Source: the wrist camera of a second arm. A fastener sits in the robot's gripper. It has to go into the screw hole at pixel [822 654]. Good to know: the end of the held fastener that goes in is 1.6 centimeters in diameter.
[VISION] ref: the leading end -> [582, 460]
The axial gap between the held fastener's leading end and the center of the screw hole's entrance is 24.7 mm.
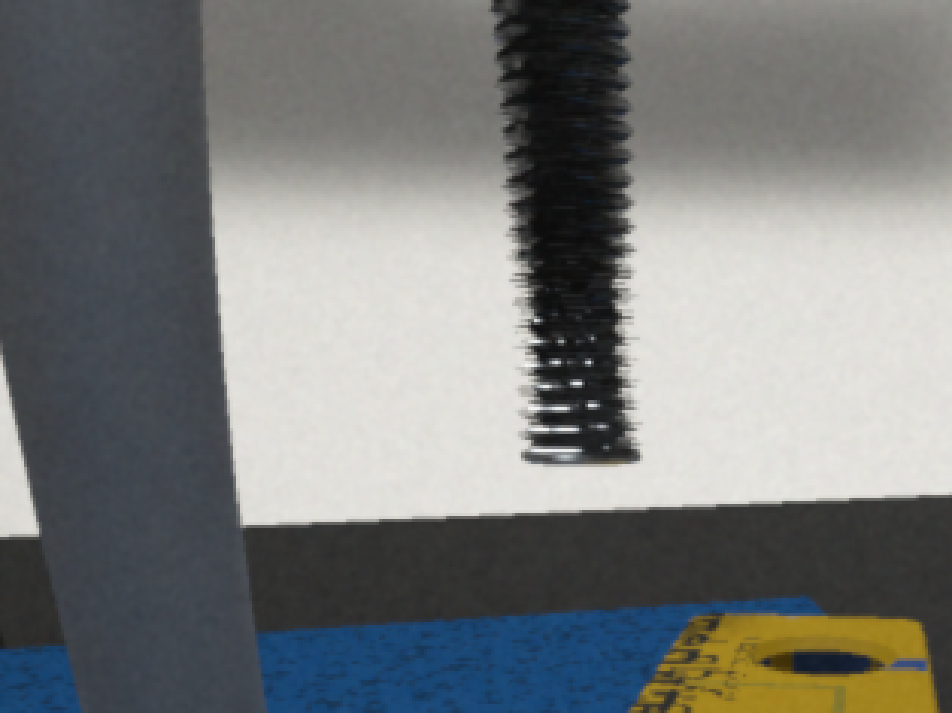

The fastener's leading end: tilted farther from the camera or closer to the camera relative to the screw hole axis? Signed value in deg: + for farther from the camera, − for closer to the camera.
0
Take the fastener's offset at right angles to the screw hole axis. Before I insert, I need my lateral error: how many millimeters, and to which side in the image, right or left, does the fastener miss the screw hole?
31.5 mm, left
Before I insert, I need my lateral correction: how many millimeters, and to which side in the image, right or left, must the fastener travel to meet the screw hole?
31.5 mm, right
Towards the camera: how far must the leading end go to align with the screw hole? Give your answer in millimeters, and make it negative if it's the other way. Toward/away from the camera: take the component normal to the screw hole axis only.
4.6
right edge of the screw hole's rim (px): [885, 654]
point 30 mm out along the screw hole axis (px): [828, 422]
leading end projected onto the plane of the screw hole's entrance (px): [590, 646]
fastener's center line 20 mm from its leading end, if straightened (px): [574, 293]
